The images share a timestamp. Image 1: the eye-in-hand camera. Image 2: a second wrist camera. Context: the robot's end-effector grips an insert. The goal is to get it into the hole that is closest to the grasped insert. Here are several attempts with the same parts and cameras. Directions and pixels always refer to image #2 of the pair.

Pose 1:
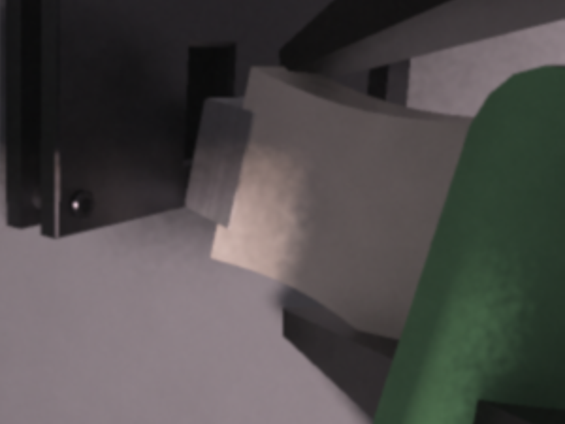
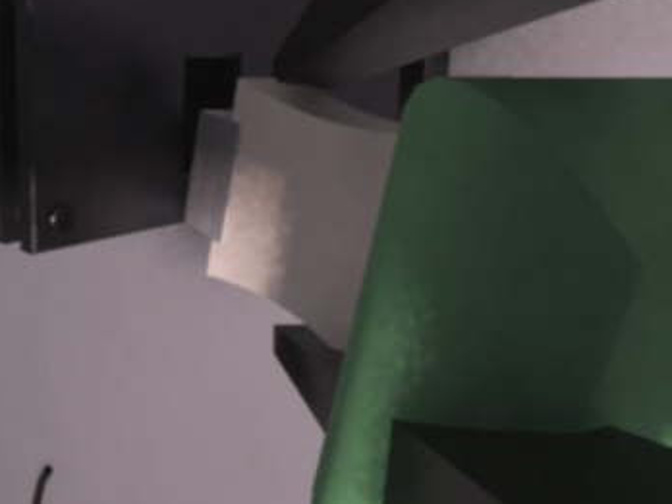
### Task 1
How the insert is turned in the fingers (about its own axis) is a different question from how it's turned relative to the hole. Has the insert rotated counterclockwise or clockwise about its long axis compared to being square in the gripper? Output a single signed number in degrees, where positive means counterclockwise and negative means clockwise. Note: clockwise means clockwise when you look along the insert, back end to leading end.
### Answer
5.2
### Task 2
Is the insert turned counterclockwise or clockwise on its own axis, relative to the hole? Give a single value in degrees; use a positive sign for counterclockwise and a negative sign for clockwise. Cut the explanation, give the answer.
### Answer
0.4
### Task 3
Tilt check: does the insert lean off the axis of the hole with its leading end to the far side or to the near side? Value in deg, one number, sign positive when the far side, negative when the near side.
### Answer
11.8

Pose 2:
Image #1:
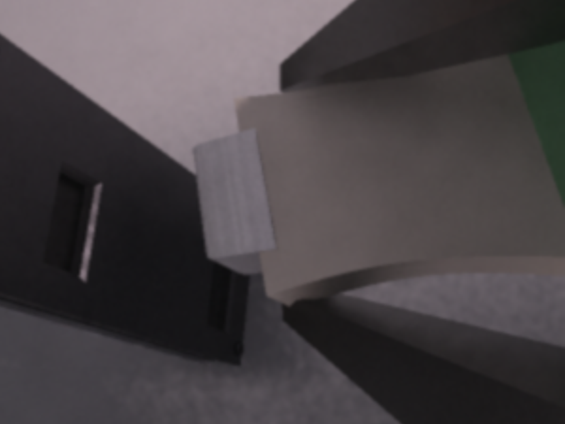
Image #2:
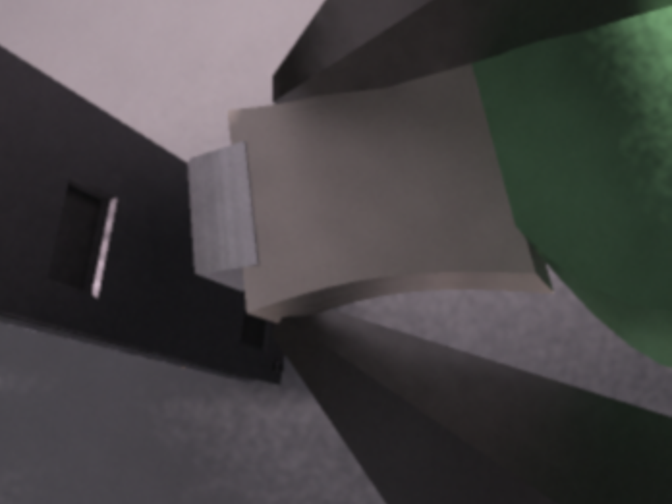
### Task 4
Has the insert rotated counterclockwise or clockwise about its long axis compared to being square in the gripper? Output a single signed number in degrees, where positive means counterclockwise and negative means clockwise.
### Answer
-16.1
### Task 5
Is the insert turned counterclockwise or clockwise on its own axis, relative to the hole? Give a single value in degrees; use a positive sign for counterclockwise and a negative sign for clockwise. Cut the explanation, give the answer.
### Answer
1.4
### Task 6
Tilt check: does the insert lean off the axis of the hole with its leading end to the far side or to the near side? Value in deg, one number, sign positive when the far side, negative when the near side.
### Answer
-3.3

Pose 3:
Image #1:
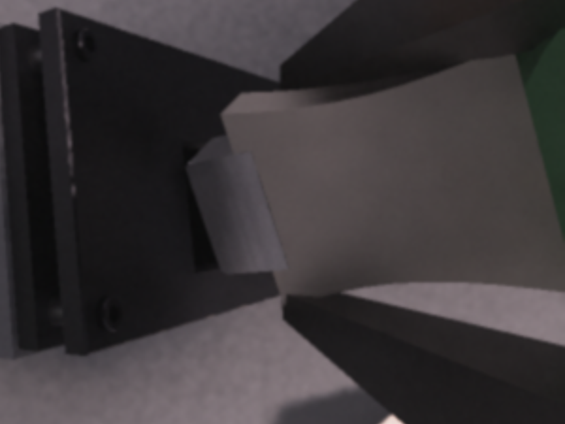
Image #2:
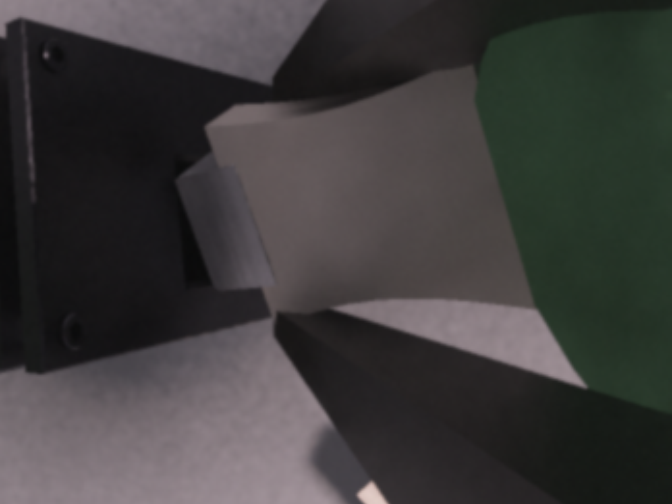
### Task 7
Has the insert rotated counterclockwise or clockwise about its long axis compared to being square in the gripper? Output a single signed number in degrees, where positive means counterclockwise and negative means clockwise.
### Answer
22.3
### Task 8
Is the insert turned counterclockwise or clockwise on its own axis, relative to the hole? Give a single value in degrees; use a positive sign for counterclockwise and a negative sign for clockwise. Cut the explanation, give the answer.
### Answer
22.6
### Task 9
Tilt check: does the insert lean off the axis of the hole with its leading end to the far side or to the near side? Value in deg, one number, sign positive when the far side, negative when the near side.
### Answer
-2.9
